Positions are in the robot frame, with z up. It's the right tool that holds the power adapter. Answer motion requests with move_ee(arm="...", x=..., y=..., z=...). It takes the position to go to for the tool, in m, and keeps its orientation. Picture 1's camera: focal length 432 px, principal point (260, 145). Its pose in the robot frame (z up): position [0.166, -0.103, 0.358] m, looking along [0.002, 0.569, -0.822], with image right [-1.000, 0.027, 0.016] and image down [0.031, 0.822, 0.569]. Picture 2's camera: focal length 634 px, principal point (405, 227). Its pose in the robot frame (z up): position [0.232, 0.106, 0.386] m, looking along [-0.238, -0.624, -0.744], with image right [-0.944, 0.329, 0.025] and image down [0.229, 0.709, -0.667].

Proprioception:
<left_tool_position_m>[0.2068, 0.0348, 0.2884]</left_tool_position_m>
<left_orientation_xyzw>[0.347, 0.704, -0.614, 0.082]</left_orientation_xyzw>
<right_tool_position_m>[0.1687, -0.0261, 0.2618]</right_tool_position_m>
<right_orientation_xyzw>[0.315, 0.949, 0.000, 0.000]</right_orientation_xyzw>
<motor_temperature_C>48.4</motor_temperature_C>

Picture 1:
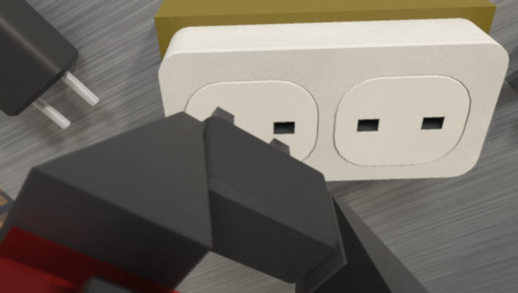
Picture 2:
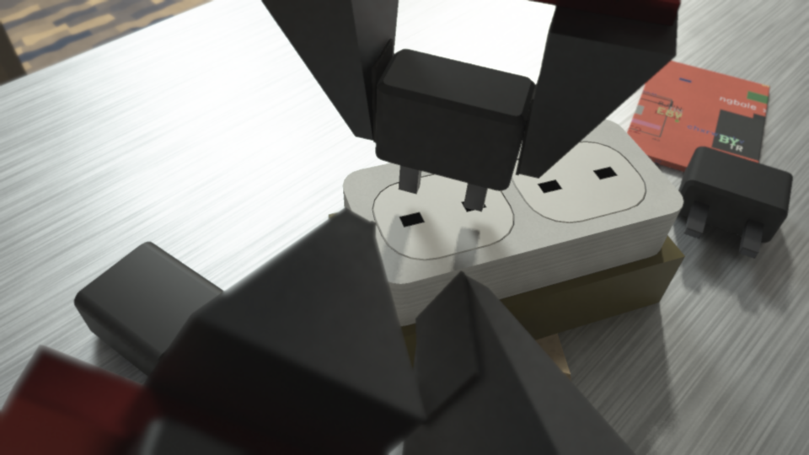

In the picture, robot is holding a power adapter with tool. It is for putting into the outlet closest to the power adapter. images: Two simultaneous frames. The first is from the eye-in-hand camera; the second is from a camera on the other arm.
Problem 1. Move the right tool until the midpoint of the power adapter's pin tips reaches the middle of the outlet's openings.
move_ee(arm="right", x=0.1686, y=-0.0237, z=0.2573)
